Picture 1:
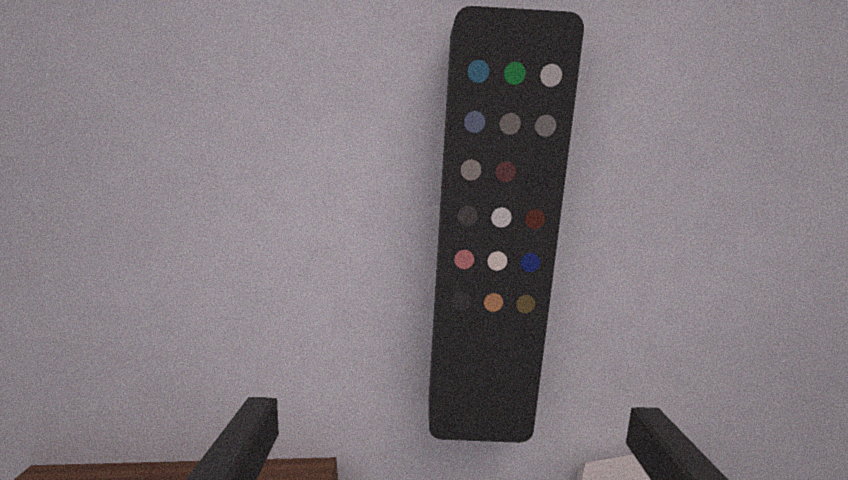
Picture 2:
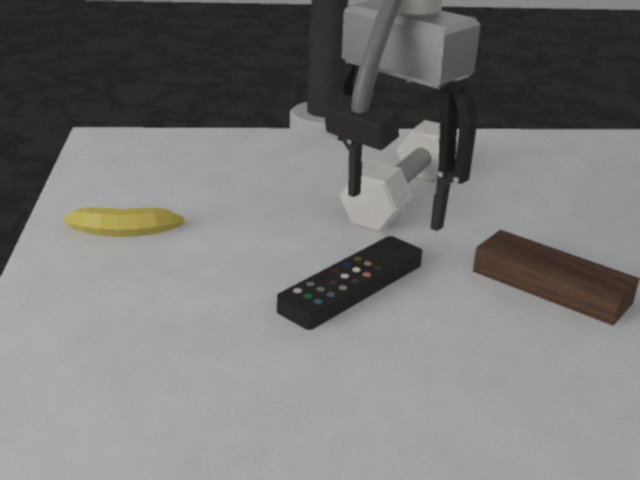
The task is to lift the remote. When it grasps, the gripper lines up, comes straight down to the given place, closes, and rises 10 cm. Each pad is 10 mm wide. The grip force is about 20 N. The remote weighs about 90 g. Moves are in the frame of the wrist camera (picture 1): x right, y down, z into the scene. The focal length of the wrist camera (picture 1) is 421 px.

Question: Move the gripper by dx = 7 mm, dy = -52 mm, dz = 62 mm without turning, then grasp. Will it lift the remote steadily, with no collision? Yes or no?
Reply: Yes

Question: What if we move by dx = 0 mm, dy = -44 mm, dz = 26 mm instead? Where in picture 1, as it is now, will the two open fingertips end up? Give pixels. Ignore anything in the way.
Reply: (308, 233) and (586, 241)
